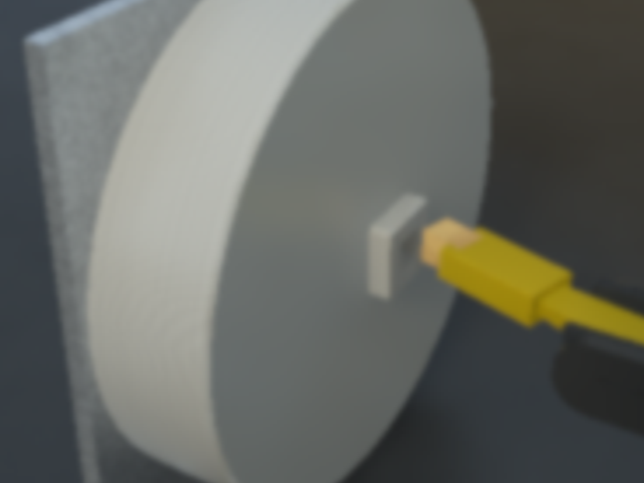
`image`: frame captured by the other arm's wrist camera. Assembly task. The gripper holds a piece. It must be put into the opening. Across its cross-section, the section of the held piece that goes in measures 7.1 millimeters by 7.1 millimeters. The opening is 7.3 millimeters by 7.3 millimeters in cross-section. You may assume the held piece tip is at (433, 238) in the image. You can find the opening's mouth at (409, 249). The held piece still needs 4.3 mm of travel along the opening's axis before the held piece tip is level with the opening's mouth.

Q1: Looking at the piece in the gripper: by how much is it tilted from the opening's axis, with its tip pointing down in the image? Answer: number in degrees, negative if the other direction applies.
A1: -9
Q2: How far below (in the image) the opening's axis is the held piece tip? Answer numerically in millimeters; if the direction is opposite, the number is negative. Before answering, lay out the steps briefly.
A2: Tip at (433, 238), opening at (409, 249)
Gap along the axis ≈ 4.3 mm
Pushed straight in, it lands at (415, 232)
Its miss has a component of 17.8 px up in the image
Scale that way ≈ 4.87 px/mm
Offset = 17.8 / 4.87 = 3.7 mm
=> -3.7
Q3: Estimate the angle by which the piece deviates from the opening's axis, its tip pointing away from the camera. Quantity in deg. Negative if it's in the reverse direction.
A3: 12
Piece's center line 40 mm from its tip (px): (596, 323)
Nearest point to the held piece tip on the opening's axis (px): (428, 255)
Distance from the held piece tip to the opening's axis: 3.7 mm
